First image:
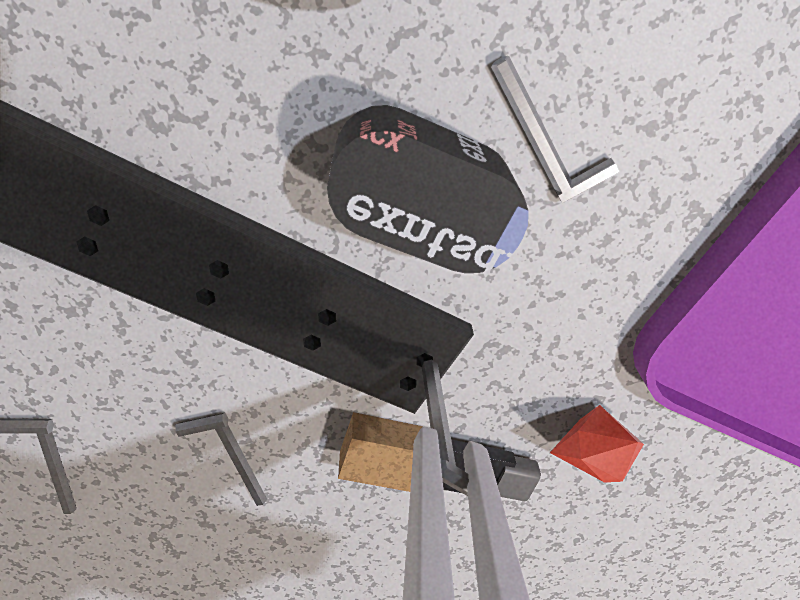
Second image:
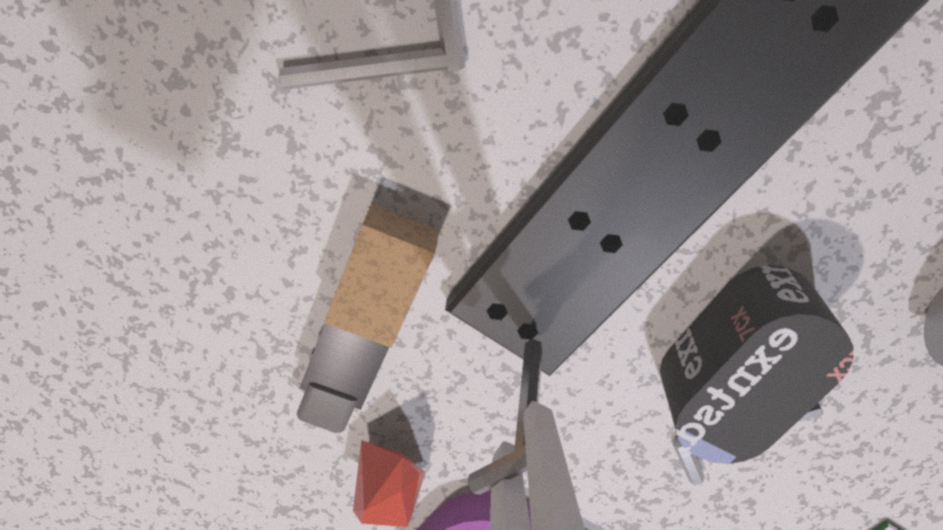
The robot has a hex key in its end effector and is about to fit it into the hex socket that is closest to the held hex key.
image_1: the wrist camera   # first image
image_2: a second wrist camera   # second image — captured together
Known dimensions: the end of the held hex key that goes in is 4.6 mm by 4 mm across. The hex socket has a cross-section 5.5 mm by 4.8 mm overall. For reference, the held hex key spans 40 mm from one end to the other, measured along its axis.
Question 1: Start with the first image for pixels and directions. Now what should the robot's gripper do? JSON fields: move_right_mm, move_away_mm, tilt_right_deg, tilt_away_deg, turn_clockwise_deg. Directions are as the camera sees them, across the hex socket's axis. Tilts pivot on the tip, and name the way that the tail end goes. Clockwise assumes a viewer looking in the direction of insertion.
{"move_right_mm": -1.2, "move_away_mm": 1.4, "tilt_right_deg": -2, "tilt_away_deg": -4, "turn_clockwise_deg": -14}

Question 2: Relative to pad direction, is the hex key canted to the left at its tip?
Yes

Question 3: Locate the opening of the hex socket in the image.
[424, 360]

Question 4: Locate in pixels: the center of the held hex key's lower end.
[429, 365]

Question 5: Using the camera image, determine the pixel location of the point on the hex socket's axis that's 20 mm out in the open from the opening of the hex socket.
[429, 407]

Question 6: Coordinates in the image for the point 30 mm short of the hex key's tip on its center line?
[442, 447]

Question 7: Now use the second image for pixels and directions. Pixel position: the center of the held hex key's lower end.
[533, 345]

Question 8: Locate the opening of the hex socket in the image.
[527, 331]

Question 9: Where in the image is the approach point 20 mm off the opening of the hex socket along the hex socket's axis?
[529, 382]

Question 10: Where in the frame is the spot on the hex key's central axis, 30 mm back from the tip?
[526, 432]

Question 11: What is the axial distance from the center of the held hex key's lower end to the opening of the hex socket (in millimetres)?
4 mm

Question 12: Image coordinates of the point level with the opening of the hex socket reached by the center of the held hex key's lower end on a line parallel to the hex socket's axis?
[533, 335]

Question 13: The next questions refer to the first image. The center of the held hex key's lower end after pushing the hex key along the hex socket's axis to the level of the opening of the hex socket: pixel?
[428, 356]
